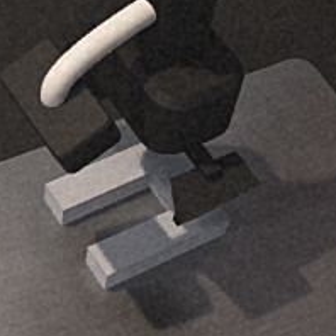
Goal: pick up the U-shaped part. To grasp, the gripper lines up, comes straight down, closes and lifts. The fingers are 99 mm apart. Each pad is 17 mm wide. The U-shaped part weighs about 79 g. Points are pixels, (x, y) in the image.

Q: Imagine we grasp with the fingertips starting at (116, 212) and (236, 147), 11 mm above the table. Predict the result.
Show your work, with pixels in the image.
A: Way in: clear.
The fingers overlap it by 7 mm from their tips.
Width at the pads: 24 mm
Once gripped, the pads press on it head-on.
Weight: about 79 g
Center of mass: (141, 206), 30 mm horizontally from the middle of where it's gripped
The pads can hold that.
Answer: It's held firmly, and lifts cleanly.
